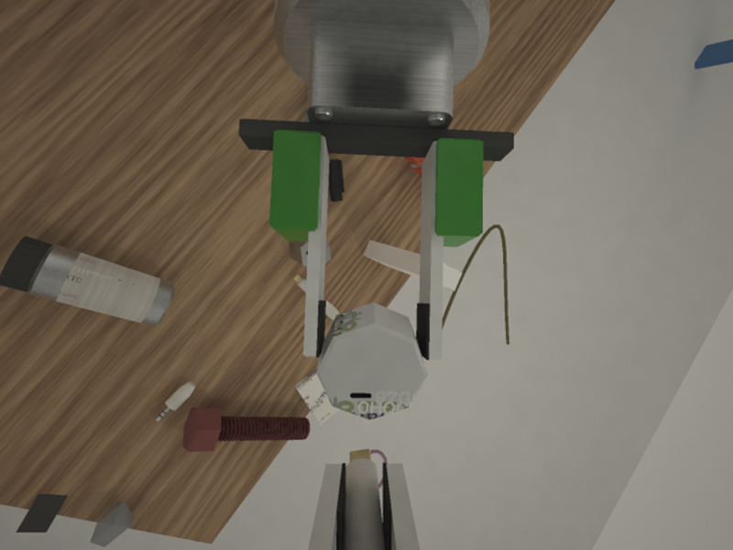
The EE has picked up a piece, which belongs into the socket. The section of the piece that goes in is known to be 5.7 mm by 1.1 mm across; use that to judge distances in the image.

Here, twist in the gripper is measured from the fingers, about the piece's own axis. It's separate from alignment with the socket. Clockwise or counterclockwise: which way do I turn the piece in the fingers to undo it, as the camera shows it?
clockwise
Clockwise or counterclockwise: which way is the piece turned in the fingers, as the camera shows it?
counterclockwise
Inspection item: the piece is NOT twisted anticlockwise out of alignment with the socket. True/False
False
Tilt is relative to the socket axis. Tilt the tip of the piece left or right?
Right
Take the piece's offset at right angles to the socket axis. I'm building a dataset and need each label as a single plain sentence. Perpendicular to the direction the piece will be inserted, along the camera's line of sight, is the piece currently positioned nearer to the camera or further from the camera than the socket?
It is positioned further from the camera.
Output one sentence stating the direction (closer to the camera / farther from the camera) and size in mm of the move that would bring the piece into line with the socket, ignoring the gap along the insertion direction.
Move it 8.7 mm closer to the camera.
